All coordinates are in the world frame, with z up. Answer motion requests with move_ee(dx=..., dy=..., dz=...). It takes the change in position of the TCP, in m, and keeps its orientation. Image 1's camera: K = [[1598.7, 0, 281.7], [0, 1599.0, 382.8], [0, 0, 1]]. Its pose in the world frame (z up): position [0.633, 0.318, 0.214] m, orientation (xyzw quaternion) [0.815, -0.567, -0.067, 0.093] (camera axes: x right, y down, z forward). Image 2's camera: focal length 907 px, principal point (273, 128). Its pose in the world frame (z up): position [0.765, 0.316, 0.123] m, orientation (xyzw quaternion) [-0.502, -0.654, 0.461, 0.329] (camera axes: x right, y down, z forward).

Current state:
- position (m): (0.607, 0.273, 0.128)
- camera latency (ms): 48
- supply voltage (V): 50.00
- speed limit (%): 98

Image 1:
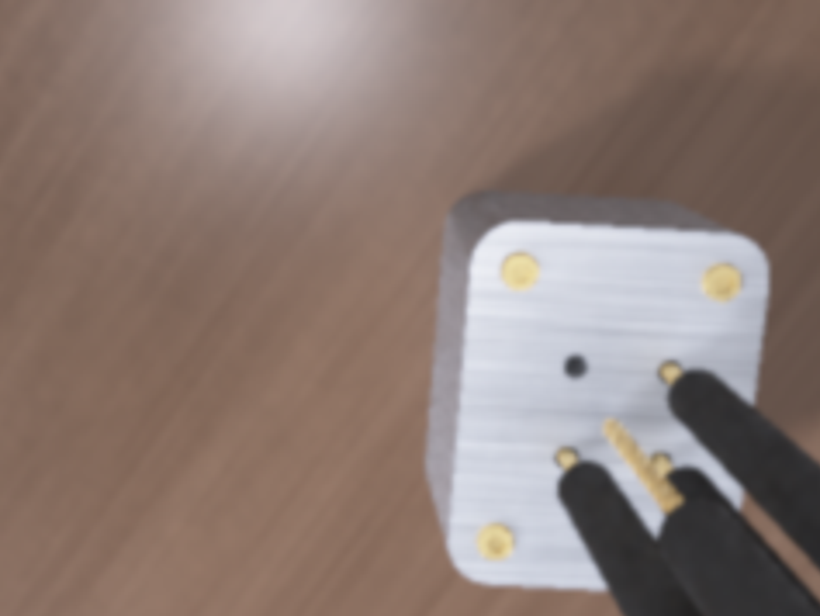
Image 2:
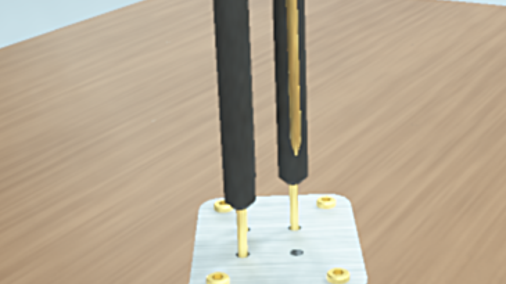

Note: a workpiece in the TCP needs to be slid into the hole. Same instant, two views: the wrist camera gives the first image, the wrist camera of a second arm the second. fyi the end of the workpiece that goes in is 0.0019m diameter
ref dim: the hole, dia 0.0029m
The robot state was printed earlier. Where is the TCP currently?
(0.607, 0.273, 0.128)

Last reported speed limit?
98%
